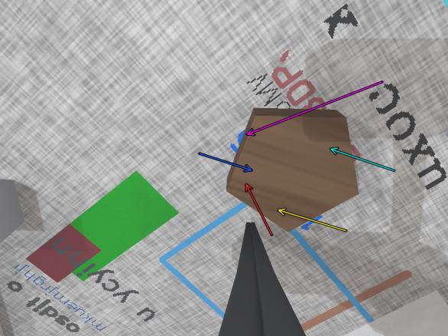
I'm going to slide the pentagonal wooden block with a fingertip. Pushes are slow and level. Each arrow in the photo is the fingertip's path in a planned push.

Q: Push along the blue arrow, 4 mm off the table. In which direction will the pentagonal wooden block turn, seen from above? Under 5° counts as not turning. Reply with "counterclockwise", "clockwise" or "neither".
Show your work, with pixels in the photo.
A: The push goes from (199, 153) to (251, 170).
In the photo, it goes mostly right.
The center of mass is at (291, 166).
The push's line passes below the center of mass.
Pushing right, below the center of mass, turns it counterclockwise.
Answer: counterclockwise
